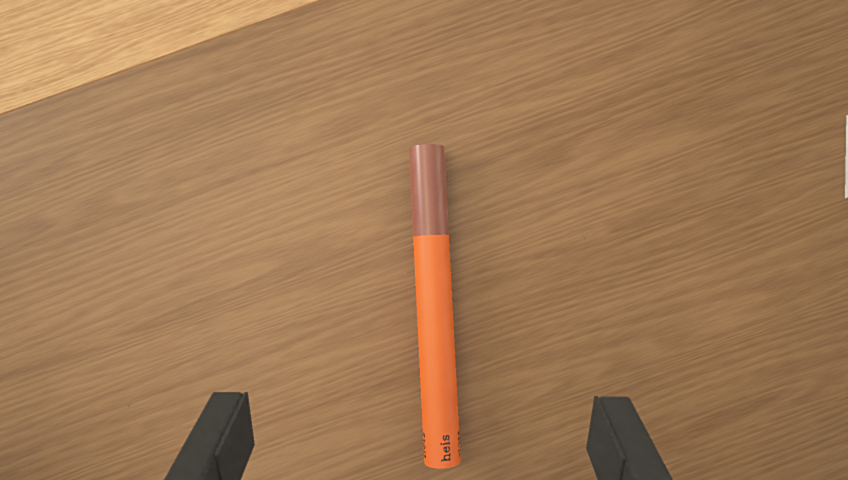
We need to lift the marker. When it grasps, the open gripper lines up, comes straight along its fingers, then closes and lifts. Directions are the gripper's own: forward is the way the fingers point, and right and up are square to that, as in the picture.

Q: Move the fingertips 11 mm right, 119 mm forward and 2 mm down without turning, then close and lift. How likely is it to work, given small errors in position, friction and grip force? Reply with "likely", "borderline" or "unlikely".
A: borderline

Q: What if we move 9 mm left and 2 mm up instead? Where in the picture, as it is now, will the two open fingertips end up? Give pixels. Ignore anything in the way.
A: (214, 410) and (555, 414)
